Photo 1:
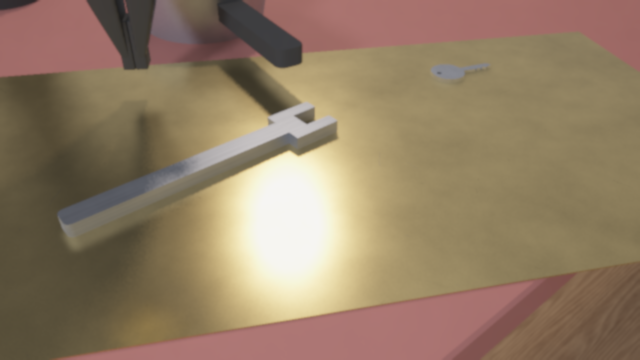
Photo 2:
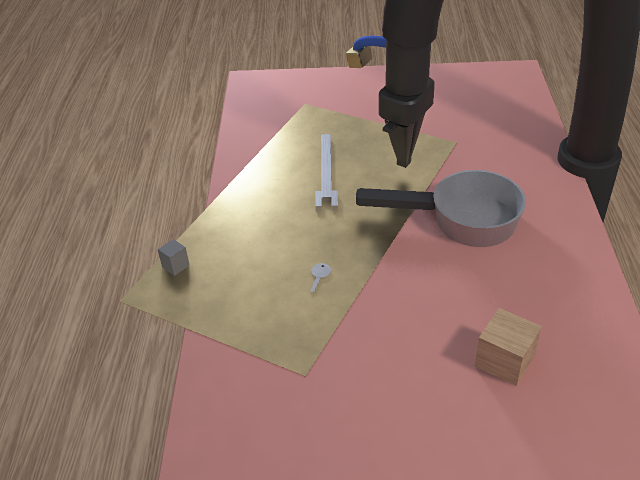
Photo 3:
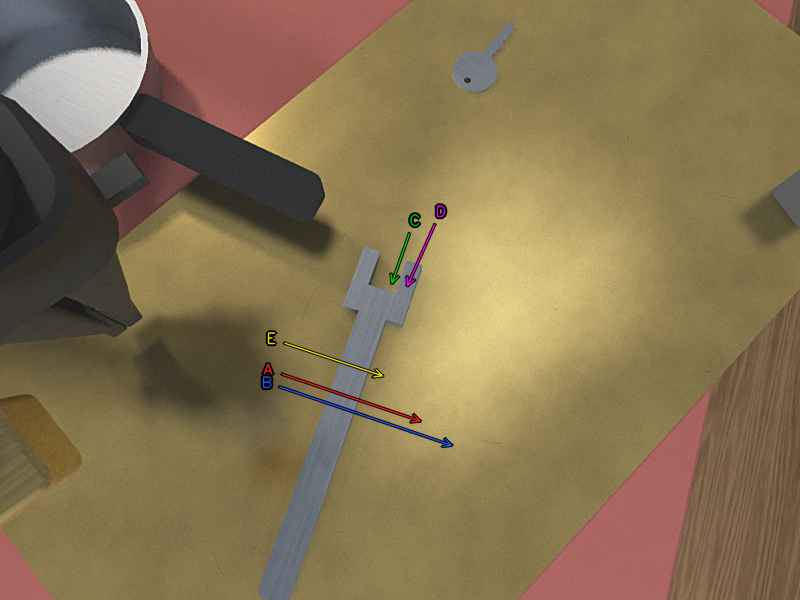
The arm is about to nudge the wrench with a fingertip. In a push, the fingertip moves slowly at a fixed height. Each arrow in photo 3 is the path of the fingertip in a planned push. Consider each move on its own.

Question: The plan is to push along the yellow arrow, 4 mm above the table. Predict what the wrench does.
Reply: It slides, and turns clockwise by about 20° (seen from above).

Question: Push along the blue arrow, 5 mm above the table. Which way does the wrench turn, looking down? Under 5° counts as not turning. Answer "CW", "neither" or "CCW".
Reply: CCW
